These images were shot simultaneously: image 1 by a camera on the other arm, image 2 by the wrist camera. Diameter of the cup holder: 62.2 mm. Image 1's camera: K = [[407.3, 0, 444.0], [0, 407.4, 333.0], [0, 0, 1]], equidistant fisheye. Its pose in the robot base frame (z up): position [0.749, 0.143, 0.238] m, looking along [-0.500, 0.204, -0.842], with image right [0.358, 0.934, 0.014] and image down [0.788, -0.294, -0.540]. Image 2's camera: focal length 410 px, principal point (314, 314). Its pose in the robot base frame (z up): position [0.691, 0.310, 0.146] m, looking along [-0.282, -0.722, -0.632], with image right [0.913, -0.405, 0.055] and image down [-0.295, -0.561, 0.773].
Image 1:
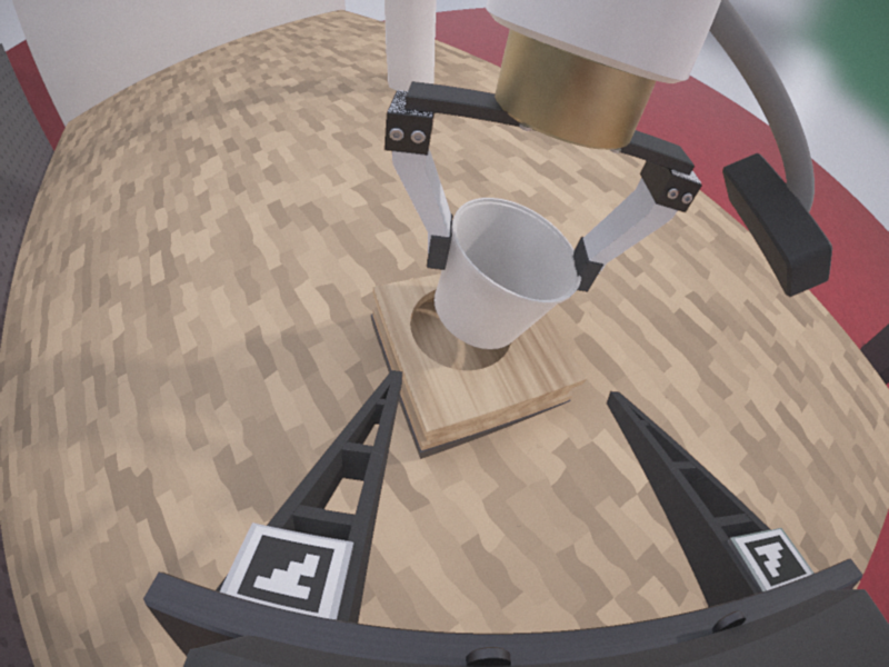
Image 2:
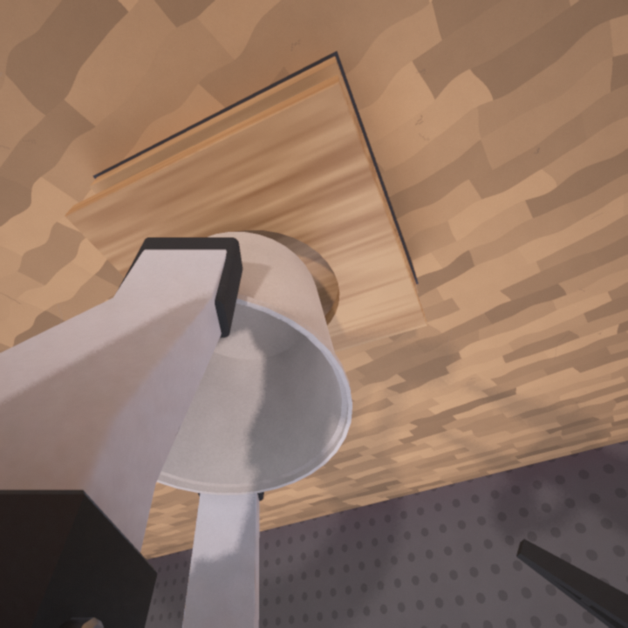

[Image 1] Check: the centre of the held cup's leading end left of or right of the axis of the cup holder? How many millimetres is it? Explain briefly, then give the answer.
Leading end at (479, 308), cup holder at (462, 325)
Gap along the axis ≈ 11.4 mm
Pushed straight in, it lands at (475, 320)
Its miss has a component of 11.0 px right
Scale that way ≈ 1.67 px/mm
Offset = 11.0 / 1.67 = 6.6 mm
Final answer: Right, 6.6 mm
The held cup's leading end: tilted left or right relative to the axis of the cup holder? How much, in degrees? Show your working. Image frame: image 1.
Leading end at (479, 308)
50 mm back along its center line: (517, 250)
If it were straight, that would be at (499, 245)
The difference has a component of 18.1 px right
At about 2.02 px/mm, that's 18.1 / 2.02 = 9.0 mm
Its tail end leans asin(9.0 / 50) = 10° that way, so its leading end points left
Final answer: Left, 10°
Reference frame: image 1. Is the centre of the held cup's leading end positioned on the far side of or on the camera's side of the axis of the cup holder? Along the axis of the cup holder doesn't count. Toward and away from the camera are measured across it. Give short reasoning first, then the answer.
Image 1: leading end at (479, 308), cup holder at (462, 325)
Image 2: leading end at (243, 302), cup holder at (261, 297)
Let g be the gap along the axis, d the offset away from image 1's camera, and s the offset to the right in image 1
s ≈ 6.6 mm
In image 1 it looks 11.9 mm out along the axis: 0.62 g + 0.79 d - 0.02 s = 11.9
In image 2 it looks -6.1 mm across the axis (right is positive): -1.0 d + 0.03 s = -6.1
Solving: g = 11.4 mm, d = 6.3 mm
Final answer: Far side
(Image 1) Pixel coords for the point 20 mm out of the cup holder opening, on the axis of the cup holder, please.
(468, 304)
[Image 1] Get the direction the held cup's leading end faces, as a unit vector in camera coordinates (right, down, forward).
[-0.32, 0.54, 0.78]
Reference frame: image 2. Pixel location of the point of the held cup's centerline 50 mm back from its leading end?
(217, 401)
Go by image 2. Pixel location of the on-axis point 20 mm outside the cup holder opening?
(256, 333)
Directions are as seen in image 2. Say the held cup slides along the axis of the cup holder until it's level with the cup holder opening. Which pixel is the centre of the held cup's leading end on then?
(247, 282)
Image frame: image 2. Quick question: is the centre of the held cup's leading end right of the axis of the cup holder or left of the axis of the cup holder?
Left
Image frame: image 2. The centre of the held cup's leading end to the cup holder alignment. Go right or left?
Right
